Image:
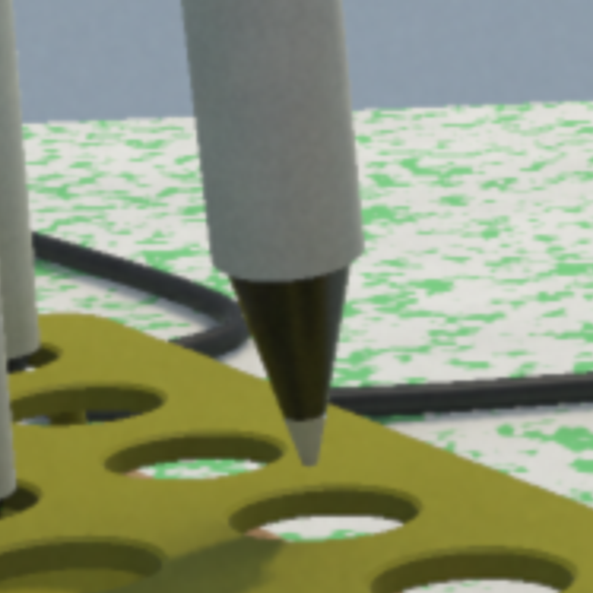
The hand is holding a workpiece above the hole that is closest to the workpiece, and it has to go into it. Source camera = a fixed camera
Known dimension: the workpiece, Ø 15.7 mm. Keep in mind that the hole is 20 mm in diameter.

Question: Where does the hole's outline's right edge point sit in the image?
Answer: [417, 505]
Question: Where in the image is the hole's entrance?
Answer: [322, 511]
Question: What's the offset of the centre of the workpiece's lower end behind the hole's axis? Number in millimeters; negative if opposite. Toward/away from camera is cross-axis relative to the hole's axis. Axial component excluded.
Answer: -0.9
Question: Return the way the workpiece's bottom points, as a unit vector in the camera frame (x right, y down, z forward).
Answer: [0.05, 0.91, 0.42]
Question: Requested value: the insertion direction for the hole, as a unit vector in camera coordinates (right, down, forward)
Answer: [0.03, 0.96, 0.27]
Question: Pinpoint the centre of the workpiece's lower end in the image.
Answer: [309, 463]
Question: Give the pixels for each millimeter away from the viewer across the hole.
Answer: 2.6
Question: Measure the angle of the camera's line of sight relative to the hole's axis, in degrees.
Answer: 73.9 deg
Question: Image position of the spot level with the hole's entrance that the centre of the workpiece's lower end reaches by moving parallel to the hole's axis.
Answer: [312, 514]
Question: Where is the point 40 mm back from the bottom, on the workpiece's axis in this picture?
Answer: [272, 99]
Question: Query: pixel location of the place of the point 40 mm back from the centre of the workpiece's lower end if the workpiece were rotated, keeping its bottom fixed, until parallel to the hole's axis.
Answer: [287, 83]
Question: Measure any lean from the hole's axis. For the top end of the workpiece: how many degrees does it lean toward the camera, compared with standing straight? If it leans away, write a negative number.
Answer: +9.1°
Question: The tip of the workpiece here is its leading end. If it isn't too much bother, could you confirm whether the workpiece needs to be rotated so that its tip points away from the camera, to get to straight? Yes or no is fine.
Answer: No
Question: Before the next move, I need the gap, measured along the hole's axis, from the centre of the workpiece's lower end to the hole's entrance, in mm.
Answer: 5.5 mm
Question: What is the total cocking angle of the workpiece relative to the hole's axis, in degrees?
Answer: 9.4 deg
